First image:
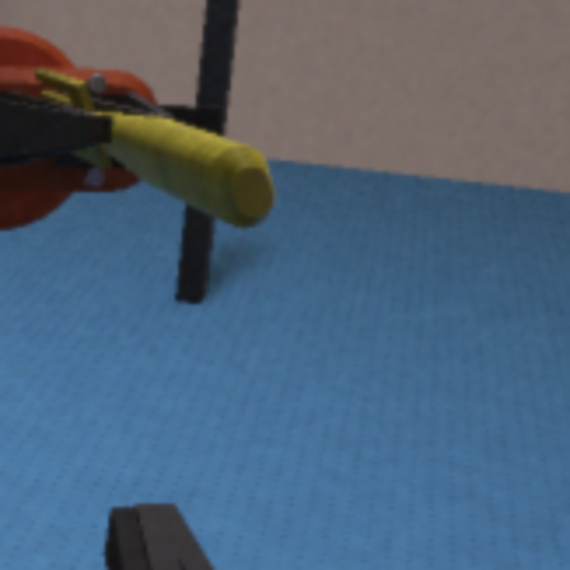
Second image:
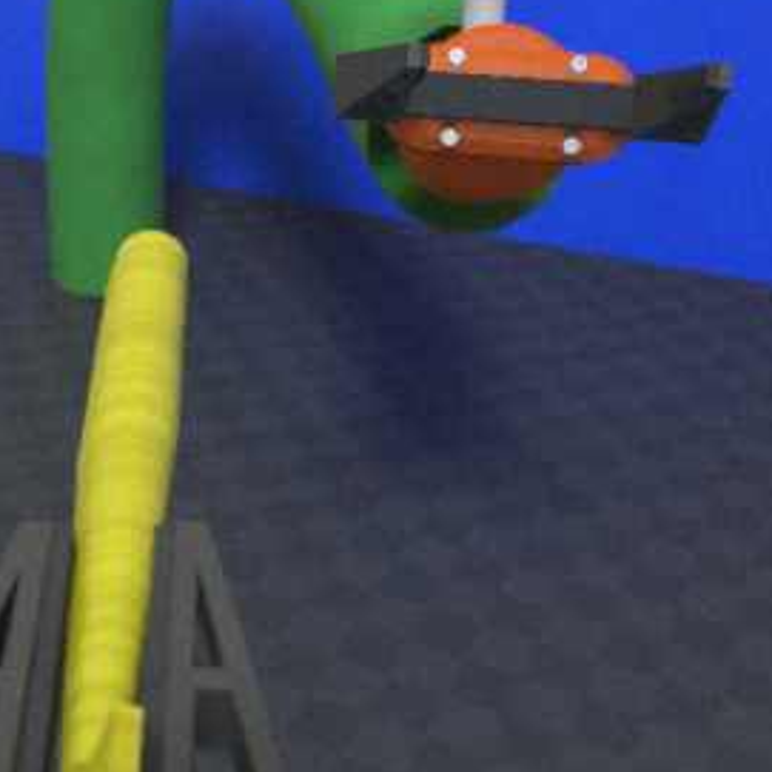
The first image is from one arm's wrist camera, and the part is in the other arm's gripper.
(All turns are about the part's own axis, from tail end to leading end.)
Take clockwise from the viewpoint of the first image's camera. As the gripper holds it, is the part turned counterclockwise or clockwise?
Counterclockwise
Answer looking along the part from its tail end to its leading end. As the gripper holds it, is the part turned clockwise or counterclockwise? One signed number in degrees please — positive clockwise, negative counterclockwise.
21
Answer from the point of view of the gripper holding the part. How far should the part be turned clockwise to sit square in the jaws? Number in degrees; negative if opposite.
-21
